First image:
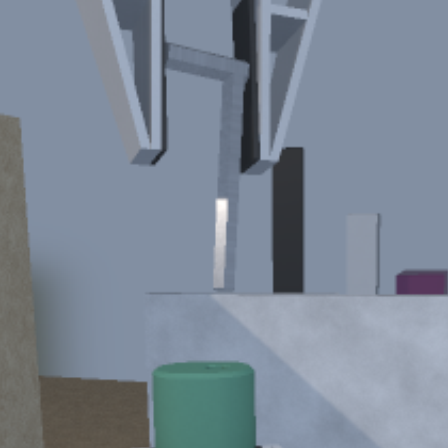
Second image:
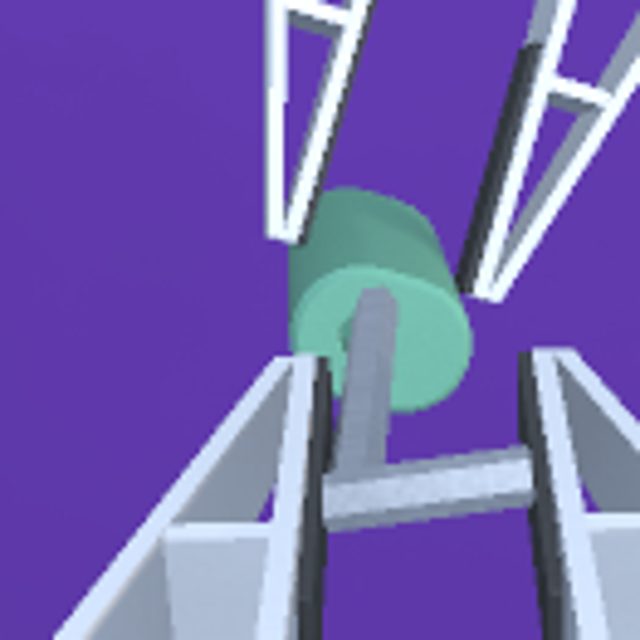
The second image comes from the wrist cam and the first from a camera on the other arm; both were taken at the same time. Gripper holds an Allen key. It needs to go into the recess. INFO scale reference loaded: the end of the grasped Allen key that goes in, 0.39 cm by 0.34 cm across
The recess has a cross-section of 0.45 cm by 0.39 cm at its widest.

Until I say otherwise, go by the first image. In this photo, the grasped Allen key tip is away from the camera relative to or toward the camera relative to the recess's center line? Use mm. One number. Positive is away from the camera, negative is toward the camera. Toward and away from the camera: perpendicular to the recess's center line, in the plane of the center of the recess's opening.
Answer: -7.2
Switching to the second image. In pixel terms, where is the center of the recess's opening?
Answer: (360, 337)
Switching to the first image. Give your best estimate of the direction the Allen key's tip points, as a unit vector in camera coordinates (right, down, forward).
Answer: [-0.04, 1.00, 0.04]
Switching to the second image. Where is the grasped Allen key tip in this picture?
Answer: (377, 304)
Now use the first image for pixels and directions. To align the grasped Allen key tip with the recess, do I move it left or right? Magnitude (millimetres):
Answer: left, 1.7 mm
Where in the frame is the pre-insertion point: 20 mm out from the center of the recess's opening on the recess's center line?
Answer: (212, 250)
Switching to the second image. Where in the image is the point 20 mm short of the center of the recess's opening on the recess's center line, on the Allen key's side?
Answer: (372, 411)
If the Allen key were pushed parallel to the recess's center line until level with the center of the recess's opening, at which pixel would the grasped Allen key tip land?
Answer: (368, 262)
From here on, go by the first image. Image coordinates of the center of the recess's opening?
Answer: (215, 366)
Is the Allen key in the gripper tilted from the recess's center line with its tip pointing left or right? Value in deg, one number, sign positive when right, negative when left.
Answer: -4
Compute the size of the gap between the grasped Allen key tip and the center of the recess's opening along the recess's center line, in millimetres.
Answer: 13.6 mm
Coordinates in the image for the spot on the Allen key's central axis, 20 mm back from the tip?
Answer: (229, 164)
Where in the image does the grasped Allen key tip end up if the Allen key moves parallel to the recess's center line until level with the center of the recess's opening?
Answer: (225, 373)
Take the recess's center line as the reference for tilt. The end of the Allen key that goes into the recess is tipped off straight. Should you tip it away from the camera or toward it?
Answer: away
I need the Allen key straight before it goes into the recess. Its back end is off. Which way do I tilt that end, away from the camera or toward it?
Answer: Toward the camera.
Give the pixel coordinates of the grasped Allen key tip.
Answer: (223, 290)
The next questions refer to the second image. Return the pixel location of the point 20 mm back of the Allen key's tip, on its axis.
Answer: (364, 404)
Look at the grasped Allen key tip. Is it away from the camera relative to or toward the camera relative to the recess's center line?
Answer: toward
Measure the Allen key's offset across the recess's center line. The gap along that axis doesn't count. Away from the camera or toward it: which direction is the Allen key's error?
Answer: Toward the camera.
